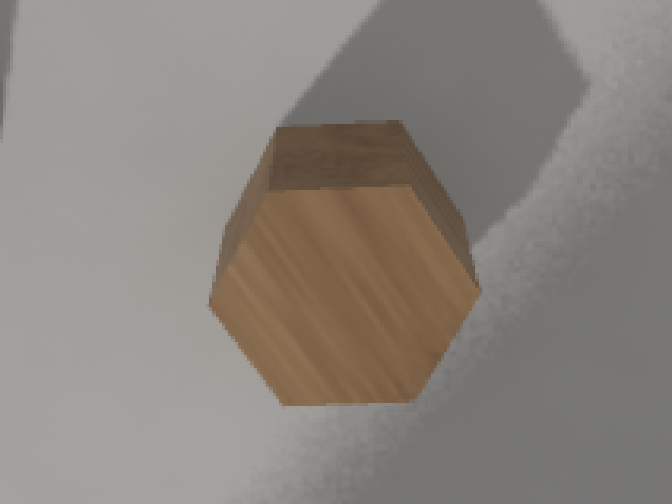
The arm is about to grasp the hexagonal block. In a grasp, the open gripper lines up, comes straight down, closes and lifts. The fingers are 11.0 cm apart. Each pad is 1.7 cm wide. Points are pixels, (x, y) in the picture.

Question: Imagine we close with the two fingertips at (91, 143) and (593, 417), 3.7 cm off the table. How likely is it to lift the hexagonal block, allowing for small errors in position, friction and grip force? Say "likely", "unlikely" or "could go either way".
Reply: likely
